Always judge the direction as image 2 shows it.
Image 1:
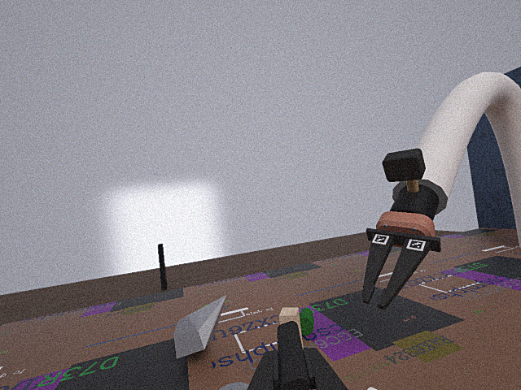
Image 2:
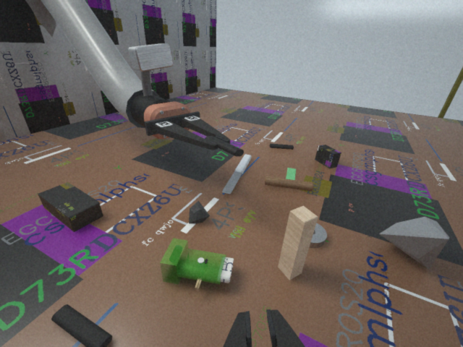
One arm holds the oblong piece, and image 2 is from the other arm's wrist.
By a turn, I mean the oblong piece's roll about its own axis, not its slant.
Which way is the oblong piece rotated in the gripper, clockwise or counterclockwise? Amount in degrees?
clockwise, 14 degrees

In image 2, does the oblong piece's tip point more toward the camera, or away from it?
toward
